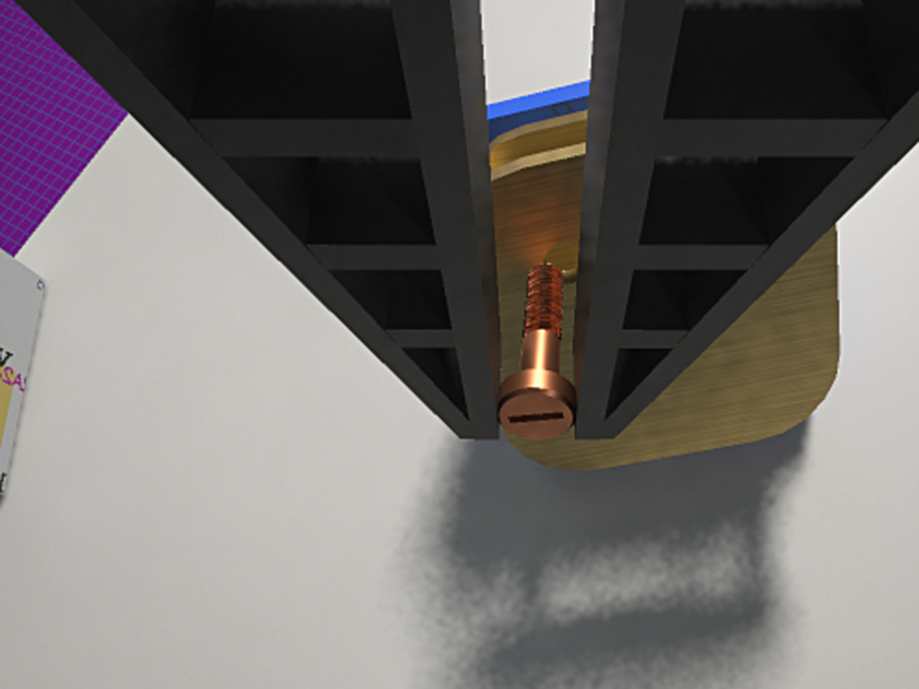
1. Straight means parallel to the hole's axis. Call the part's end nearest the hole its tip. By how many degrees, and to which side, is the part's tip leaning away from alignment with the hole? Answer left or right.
4 degrees, right
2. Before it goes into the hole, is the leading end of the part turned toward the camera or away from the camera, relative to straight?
toward
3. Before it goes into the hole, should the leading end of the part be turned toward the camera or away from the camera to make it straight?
away
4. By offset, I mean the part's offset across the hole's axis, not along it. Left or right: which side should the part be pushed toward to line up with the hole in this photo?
right
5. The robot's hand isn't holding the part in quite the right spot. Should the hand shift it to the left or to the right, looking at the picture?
It should shift it to the right.
